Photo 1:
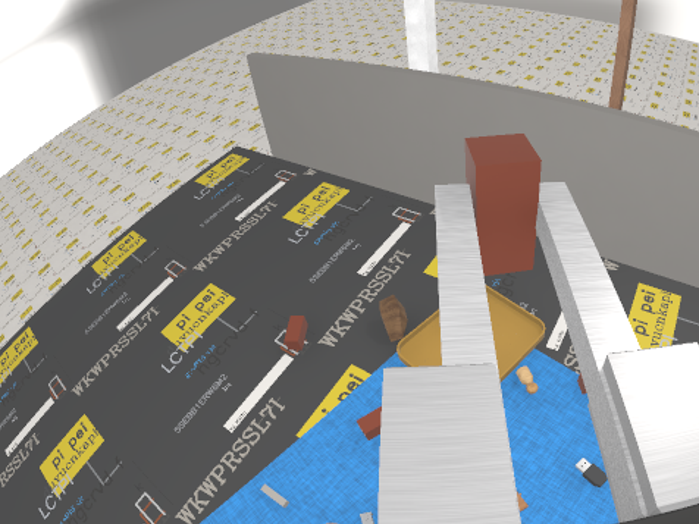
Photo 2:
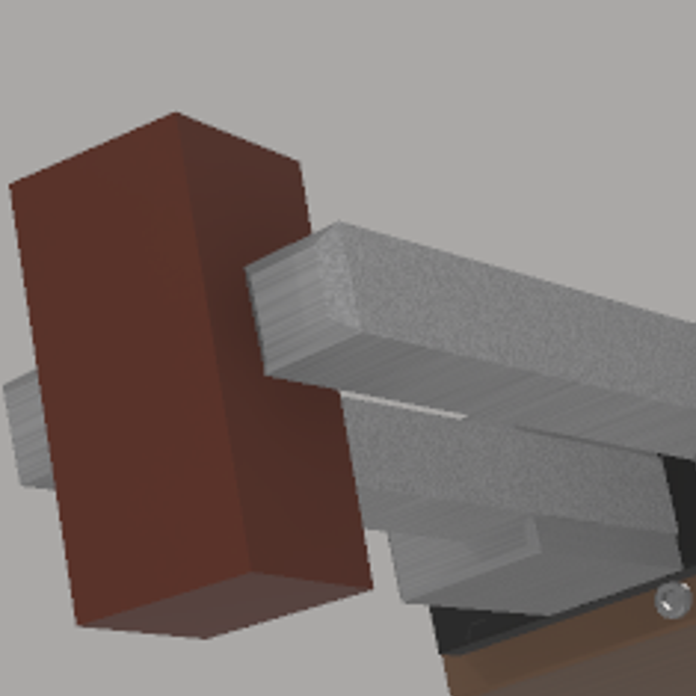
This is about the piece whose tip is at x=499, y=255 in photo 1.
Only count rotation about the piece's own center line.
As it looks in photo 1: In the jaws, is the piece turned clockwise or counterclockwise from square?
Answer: Counterclockwise
